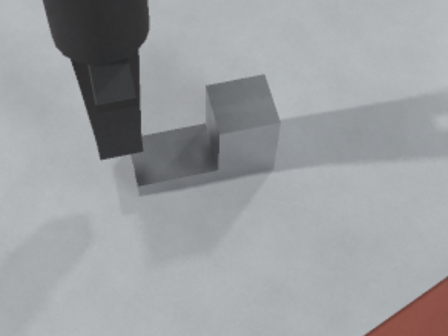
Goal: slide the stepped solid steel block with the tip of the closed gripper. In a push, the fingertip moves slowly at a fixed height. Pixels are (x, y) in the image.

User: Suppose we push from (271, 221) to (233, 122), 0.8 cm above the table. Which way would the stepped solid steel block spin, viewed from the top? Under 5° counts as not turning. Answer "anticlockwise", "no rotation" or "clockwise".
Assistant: anticlockwise
